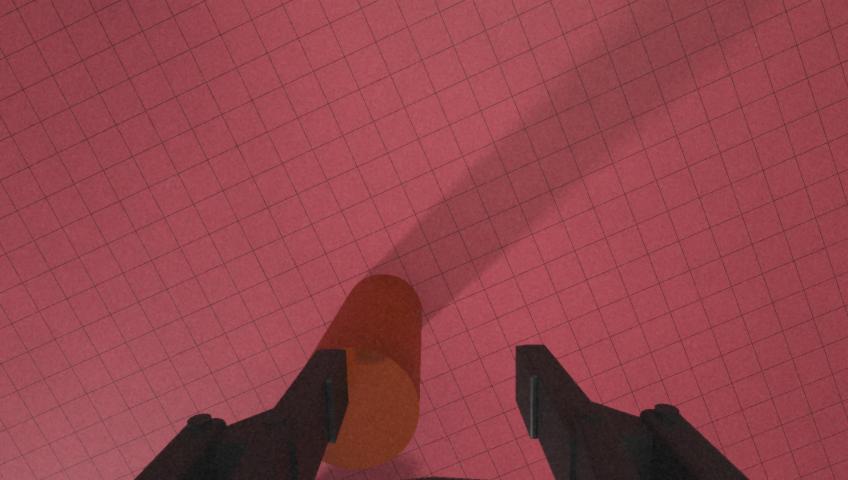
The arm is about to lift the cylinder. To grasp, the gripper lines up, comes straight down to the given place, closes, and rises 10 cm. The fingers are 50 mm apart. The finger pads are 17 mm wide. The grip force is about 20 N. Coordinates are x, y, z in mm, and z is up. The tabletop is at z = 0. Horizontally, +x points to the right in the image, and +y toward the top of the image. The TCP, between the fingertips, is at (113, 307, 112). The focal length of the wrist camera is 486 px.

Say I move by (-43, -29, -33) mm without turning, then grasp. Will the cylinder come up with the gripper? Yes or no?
No
